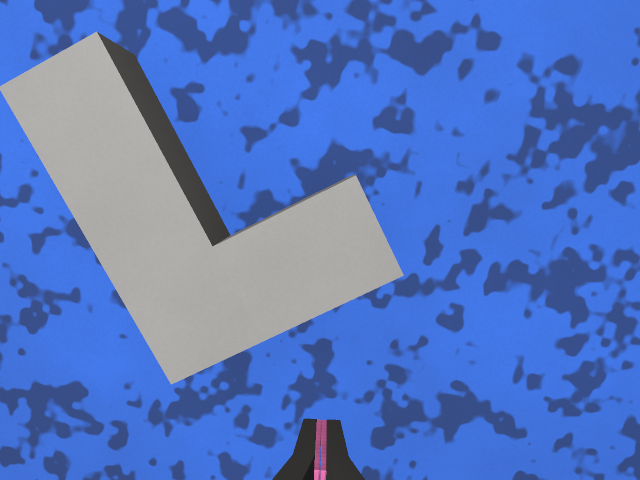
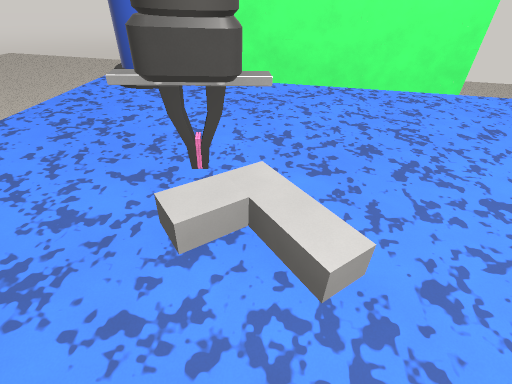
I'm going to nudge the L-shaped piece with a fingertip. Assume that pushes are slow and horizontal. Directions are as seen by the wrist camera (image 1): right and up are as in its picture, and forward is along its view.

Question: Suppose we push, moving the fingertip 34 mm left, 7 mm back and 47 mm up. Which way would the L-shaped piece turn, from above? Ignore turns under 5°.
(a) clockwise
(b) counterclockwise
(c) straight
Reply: a

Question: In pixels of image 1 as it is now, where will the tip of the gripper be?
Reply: (210, 290)

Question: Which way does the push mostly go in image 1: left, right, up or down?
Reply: up
